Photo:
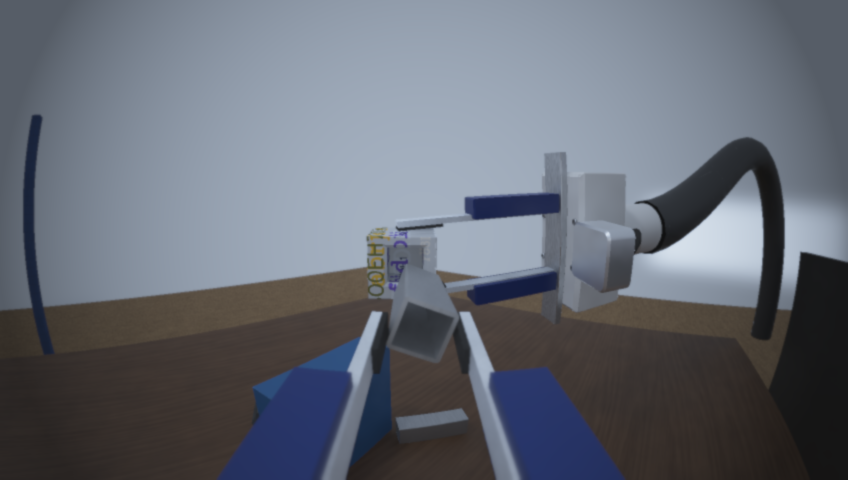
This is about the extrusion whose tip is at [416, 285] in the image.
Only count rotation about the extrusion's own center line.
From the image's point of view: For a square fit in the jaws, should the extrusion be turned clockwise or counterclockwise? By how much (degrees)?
counterclockwise, 21°
